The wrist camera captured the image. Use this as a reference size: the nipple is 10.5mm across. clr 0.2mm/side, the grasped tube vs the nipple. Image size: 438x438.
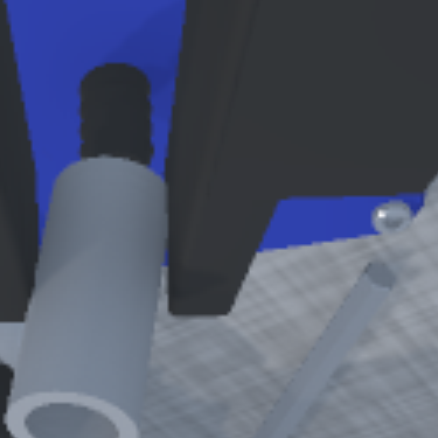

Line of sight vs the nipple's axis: 47 deg
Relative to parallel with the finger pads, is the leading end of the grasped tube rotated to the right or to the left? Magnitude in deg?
Right, 9 deg
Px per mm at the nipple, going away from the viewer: 5.0
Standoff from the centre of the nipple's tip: 12.7 mm
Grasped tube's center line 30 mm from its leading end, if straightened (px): (116, 389)
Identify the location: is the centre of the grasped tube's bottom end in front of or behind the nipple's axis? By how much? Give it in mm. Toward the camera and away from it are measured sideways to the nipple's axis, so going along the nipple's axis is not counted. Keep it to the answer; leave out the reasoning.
In front, 8.9 mm
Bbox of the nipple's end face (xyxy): [87, 151, 146, 192]
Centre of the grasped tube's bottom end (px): (112, 197)
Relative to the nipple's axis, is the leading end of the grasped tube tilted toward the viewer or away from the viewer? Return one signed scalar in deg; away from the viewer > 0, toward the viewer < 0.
-1
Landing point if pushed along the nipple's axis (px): (110, 126)
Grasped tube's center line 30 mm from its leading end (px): (78, 390)
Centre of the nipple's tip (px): (117, 172)
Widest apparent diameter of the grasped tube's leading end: 120 px
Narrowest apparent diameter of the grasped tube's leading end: 79 px
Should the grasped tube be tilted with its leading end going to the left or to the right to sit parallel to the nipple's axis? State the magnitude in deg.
Left, 9 deg
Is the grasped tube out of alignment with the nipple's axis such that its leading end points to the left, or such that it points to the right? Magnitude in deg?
Right, 9 deg
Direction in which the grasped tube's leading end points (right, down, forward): [0.16, -0.84, 0.52]
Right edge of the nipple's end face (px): (146, 171)
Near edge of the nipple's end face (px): (116, 151)
